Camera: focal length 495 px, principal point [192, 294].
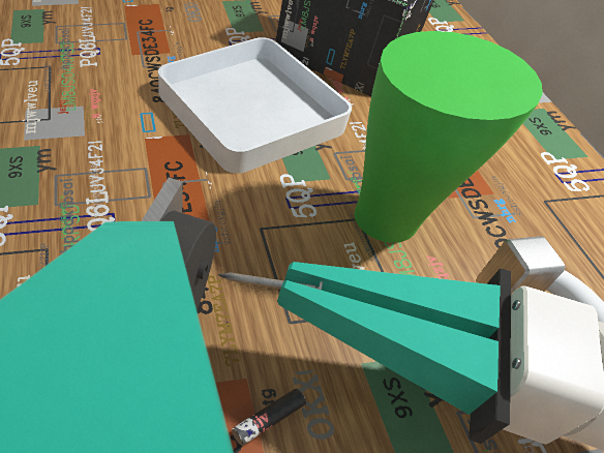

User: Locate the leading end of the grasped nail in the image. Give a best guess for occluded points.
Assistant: [217, 274]
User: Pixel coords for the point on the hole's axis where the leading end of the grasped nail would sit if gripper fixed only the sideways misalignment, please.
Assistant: [217, 275]
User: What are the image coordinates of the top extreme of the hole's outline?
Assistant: [207, 265]
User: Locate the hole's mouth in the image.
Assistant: [205, 271]
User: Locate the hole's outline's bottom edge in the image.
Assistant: [203, 276]
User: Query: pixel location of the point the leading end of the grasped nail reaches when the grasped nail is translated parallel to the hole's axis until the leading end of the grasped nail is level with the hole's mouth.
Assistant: [205, 270]
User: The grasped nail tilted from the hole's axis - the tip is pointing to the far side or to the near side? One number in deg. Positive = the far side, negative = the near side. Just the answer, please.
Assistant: 5
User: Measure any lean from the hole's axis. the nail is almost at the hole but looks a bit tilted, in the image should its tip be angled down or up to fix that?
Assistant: its tip should be angled up.
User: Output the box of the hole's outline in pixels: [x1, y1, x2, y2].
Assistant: [203, 265, 207, 276]
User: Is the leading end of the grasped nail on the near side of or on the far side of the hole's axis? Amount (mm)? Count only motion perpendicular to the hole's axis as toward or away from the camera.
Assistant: Hard to tell from this view: somewhere between 11.0 mm to the near side and 3.0 mm to the far side. I'd look again from closer, or from another side.
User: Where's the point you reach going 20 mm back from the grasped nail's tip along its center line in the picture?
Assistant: [253, 280]
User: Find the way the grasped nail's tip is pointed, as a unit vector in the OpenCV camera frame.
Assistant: [-0.95, -0.16, 0.28]
